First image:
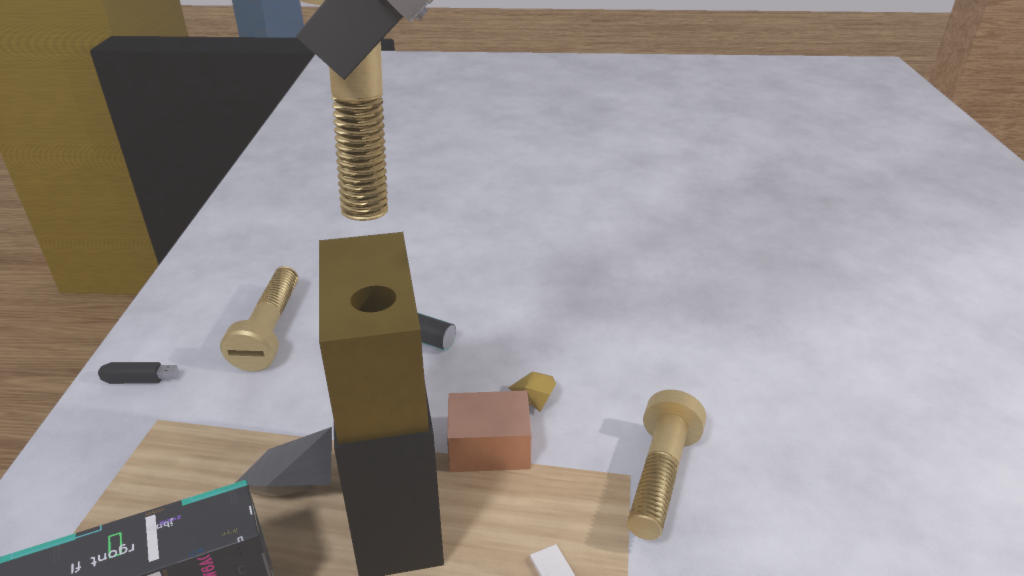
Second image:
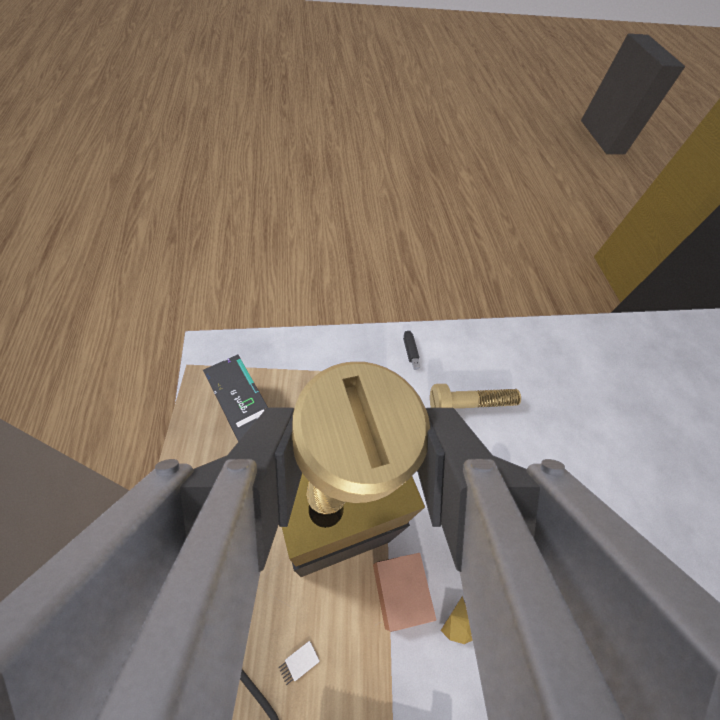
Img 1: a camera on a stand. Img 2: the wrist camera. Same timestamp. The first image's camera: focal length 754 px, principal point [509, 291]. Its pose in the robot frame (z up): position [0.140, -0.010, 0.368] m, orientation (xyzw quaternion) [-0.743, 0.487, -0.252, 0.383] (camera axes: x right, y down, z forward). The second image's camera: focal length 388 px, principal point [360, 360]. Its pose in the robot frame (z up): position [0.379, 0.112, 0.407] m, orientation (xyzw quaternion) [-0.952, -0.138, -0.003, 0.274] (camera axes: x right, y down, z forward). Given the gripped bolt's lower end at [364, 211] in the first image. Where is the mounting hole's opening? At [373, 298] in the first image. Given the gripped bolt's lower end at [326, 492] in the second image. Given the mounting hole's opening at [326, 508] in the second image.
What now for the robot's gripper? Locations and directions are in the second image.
Tilt the gripped bolt's back end 5.5° left, pivoting on its tip. Move the gripped bolt 1 mm toward the top of the picture. Then slide it straight in.
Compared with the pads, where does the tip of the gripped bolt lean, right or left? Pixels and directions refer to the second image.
Left
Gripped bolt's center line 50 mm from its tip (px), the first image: [357, 91]
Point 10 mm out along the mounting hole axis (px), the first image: [371, 280]
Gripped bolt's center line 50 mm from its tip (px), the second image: [340, 465]
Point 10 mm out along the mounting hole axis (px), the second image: [326, 505]
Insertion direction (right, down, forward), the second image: [-0.08, 0.52, 0.85]
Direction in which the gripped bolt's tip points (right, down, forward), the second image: [-0.18, 0.49, 0.85]
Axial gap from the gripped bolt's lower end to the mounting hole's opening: 45 mm
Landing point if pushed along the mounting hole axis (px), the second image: [325, 510]
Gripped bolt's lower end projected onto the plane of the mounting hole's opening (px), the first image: [375, 298]
